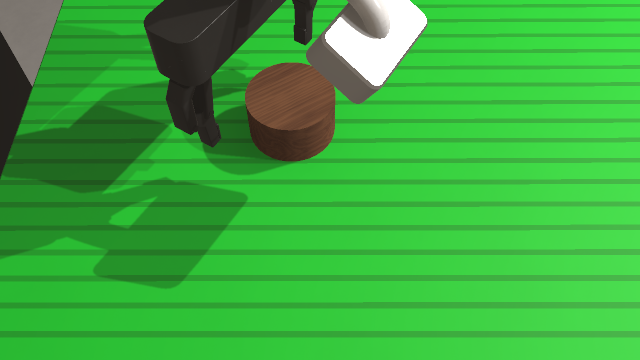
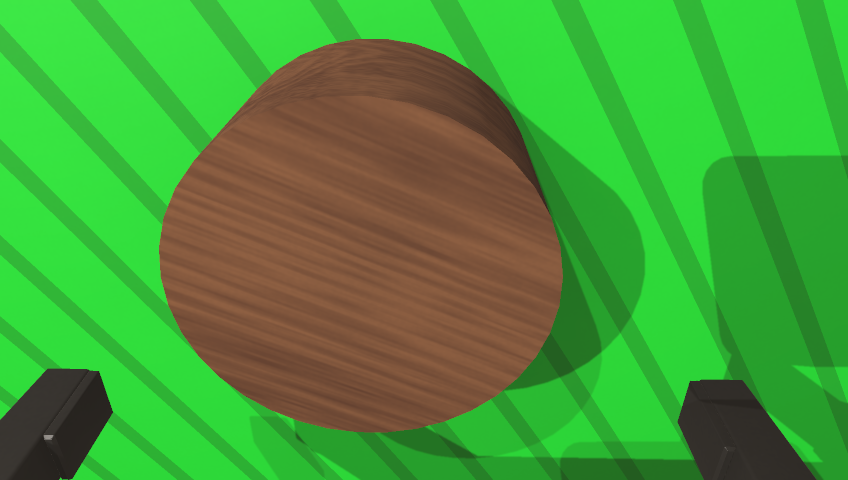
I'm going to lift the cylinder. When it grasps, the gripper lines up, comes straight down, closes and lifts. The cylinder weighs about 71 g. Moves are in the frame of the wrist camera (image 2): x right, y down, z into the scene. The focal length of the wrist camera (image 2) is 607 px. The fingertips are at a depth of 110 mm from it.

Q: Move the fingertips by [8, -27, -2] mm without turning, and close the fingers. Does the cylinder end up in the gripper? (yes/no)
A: yes

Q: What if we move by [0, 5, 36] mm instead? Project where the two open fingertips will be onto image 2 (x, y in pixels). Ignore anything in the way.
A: [186, 373] and [618, 381]

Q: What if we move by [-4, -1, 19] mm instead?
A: [136, 364] and [627, 373]

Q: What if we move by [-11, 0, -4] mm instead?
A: [29, 397] and [628, 407]

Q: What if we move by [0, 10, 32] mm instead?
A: [179, 398] and [623, 406]
